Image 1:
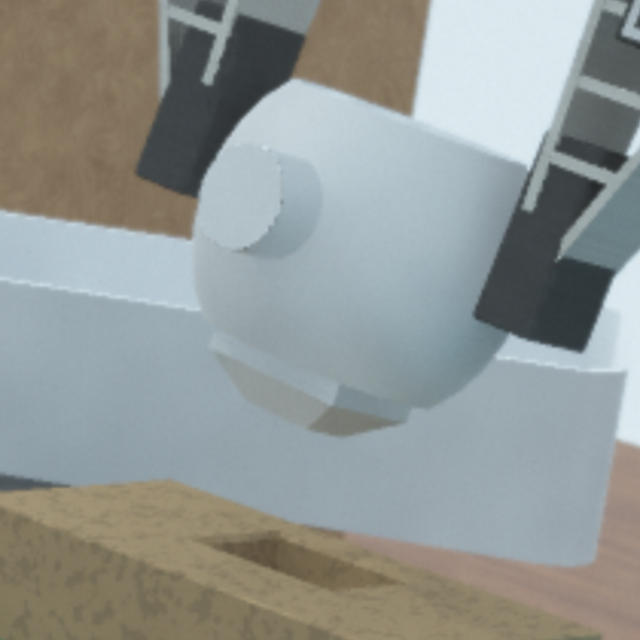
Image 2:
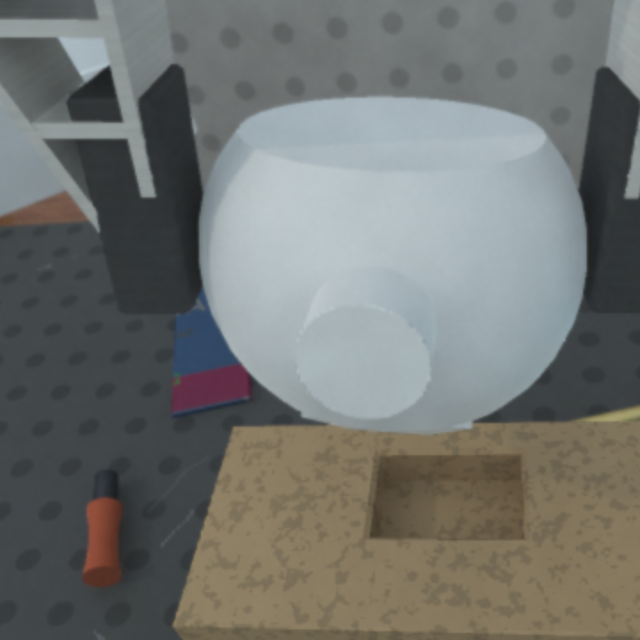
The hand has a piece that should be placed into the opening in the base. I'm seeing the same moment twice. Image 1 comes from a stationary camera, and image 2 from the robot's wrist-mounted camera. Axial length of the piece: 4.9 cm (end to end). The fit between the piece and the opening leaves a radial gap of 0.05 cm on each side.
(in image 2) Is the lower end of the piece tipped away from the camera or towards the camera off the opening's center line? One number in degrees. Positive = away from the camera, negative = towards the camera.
-10
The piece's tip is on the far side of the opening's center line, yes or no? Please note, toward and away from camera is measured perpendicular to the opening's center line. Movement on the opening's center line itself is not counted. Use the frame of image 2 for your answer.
yes
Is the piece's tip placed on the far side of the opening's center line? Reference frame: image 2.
yes
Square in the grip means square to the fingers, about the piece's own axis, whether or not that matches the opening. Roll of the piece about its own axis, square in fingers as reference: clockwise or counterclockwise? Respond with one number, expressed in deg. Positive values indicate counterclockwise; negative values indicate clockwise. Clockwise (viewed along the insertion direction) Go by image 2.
-7
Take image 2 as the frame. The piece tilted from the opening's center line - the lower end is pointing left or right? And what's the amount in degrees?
left, 8°
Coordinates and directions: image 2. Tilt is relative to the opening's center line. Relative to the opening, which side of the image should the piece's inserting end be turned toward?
Right
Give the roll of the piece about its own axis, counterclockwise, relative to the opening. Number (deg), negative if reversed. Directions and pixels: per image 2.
0
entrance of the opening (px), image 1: (304, 559)
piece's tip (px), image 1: (293, 419)
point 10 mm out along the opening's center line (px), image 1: (314, 497)
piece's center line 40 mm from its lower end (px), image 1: (386, 178)
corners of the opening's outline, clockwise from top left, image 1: (196, 539), (280, 531), (414, 579), (330, 588)
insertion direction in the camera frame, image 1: [-0.12, 0.96, 0.25]
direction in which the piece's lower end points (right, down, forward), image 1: [-0.33, 0.92, 0.20]
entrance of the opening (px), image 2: (447, 491)
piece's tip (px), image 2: (392, 415)
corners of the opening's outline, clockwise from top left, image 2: (379, 452), (521, 451), (524, 535), (368, 534)
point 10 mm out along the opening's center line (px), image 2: (443, 459)
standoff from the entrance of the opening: 21 mm
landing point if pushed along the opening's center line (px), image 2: (406, 485)
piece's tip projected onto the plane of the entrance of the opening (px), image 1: (273, 545)
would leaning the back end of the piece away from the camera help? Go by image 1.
no
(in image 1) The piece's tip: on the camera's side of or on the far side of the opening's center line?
far side
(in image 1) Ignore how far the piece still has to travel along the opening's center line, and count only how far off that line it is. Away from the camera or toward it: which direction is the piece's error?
Away from the camera.
